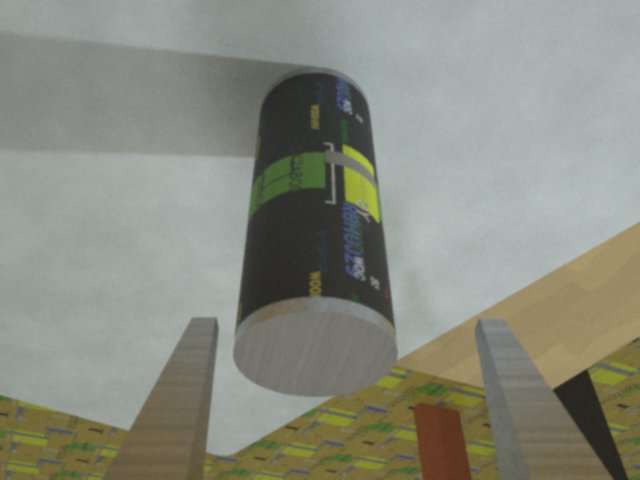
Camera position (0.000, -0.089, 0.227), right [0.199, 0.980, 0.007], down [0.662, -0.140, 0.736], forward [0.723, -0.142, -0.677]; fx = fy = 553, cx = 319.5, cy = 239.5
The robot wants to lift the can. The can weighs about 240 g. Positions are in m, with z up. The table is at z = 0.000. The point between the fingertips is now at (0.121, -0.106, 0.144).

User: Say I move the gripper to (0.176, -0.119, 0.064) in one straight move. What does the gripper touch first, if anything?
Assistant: The can
